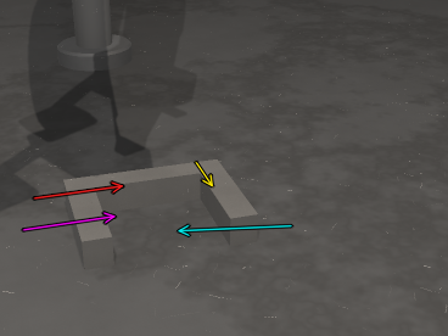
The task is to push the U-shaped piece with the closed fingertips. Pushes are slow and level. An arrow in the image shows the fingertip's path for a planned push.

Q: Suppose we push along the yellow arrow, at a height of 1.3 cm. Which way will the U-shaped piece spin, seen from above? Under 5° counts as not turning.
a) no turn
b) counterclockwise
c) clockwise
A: c
